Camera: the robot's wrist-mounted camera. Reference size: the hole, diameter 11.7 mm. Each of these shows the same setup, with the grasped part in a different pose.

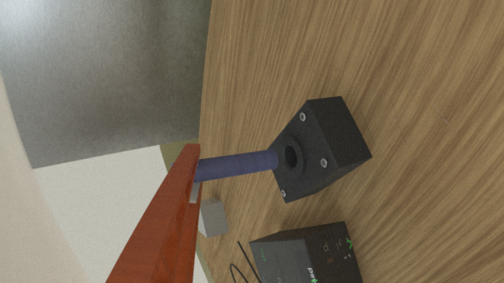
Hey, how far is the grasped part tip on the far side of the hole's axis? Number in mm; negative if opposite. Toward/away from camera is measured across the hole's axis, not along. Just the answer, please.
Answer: -1.7
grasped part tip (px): [272, 159]

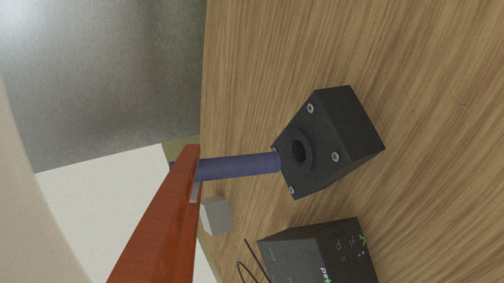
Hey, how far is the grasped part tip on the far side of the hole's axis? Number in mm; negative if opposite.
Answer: +0.9
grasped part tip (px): [276, 161]

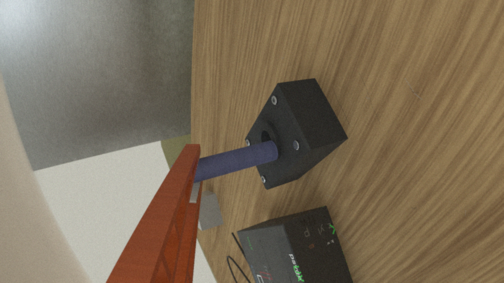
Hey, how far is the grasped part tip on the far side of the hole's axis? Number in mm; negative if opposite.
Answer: -7.0
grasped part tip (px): [272, 150]

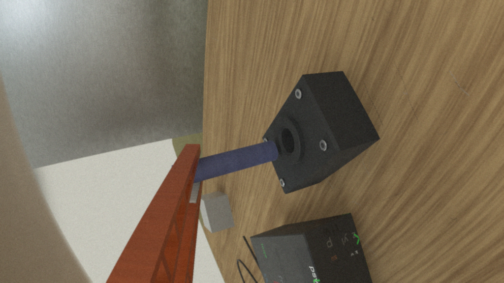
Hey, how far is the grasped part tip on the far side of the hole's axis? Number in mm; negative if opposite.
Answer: +11.1
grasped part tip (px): [272, 150]

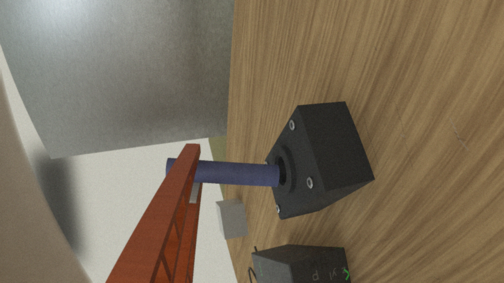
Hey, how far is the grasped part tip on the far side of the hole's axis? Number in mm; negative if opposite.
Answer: +2.0
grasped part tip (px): [276, 175]

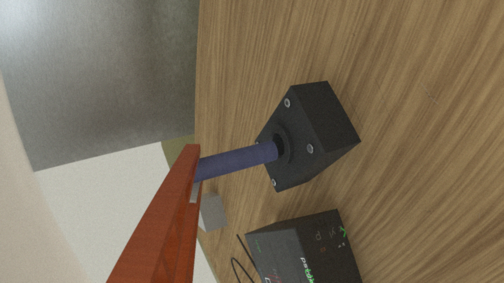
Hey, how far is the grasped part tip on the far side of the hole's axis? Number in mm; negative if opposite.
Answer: -3.2
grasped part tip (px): [272, 150]

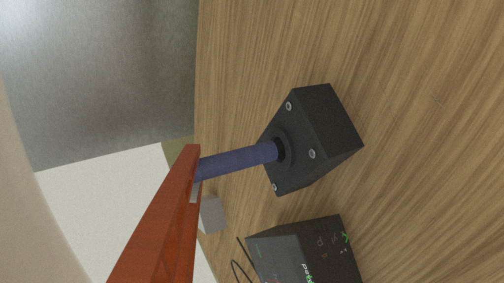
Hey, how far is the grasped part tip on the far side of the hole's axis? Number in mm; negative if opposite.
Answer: 0.0
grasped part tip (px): [272, 150]

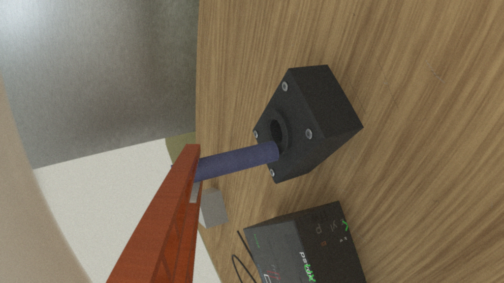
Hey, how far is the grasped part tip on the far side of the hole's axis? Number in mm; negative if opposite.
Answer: +1.1
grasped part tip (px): [274, 150]
